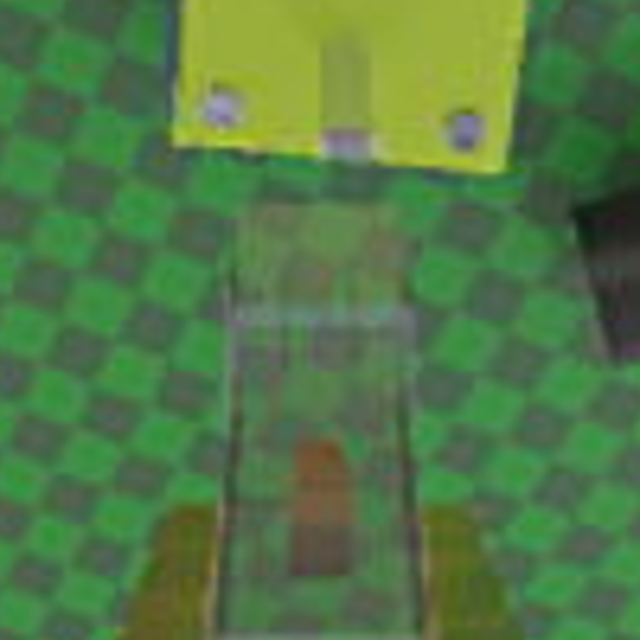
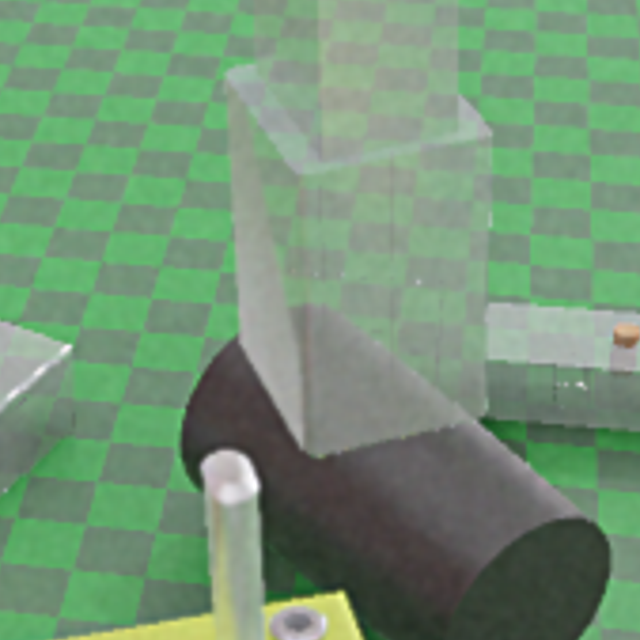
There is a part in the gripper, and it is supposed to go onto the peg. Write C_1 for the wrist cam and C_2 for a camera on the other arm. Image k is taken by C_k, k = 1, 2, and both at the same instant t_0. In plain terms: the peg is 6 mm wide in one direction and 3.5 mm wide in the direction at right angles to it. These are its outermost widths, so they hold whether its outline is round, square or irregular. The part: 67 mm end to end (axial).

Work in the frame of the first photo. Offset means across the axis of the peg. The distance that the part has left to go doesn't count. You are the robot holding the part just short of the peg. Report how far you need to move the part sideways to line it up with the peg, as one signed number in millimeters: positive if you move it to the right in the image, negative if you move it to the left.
+3.1 mm

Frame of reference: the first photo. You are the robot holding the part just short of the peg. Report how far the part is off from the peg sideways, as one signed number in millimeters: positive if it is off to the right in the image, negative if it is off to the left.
-3.1 mm

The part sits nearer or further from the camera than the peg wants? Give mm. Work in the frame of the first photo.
Further, 9.3 mm.

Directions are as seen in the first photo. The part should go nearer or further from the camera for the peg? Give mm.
Nearer, 9.3 mm.

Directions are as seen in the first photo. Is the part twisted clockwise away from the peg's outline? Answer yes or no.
No

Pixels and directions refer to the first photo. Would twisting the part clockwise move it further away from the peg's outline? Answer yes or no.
No

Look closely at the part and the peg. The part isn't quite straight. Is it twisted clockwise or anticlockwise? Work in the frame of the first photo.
anticlockwise
